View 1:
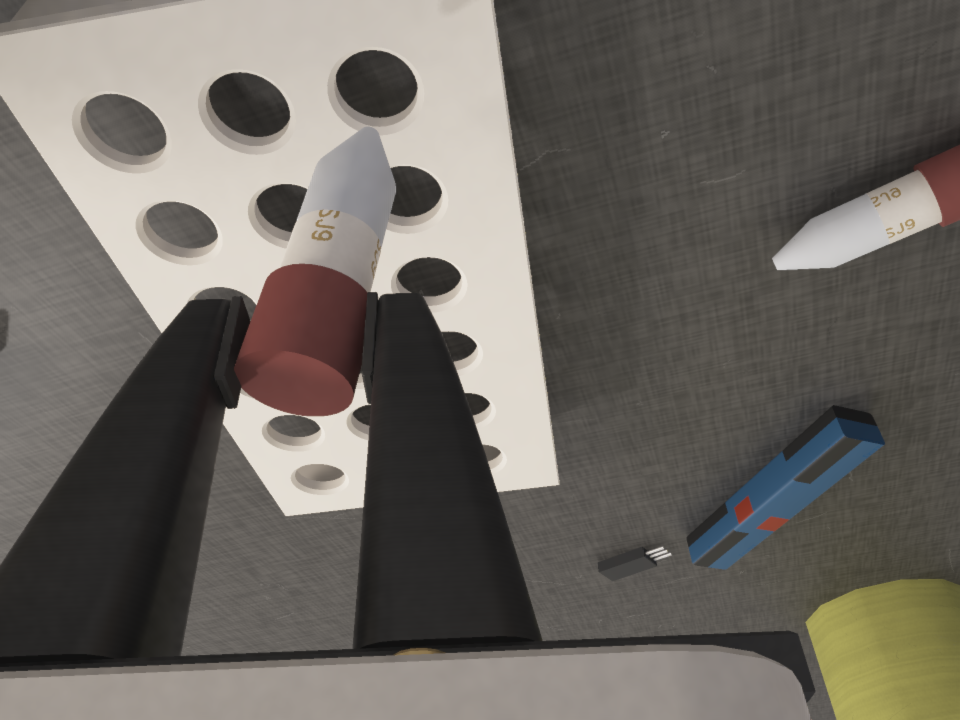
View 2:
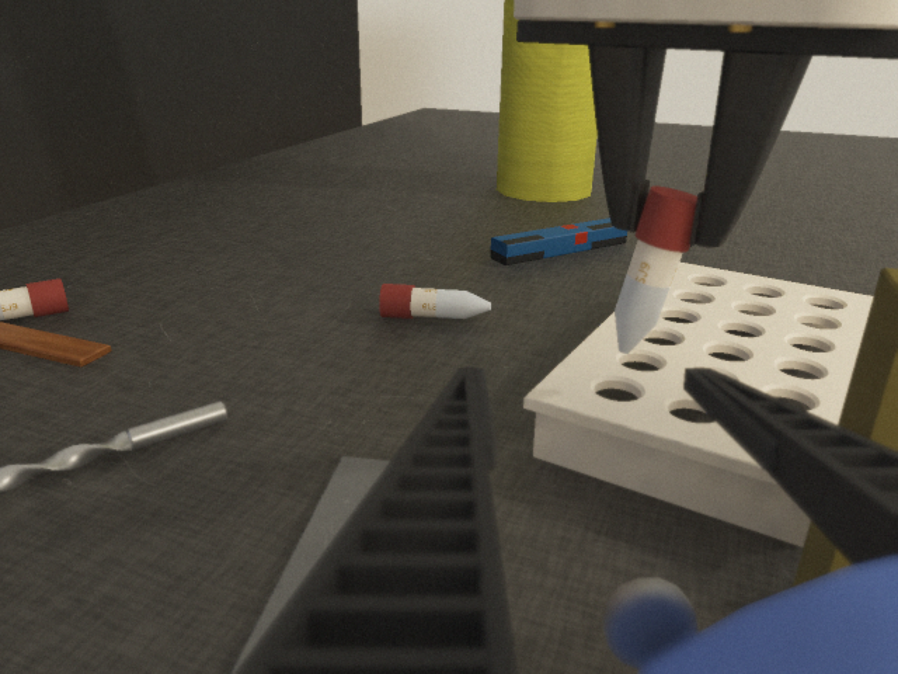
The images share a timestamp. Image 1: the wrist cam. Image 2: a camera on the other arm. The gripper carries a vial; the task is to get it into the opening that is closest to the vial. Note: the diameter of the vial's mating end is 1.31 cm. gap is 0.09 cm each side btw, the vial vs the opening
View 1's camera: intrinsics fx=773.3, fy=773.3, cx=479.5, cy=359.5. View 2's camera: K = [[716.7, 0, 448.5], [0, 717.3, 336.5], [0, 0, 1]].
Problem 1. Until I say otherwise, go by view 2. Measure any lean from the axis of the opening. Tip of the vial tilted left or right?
Left

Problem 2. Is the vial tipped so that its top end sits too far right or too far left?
right

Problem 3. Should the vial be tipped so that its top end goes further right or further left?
left
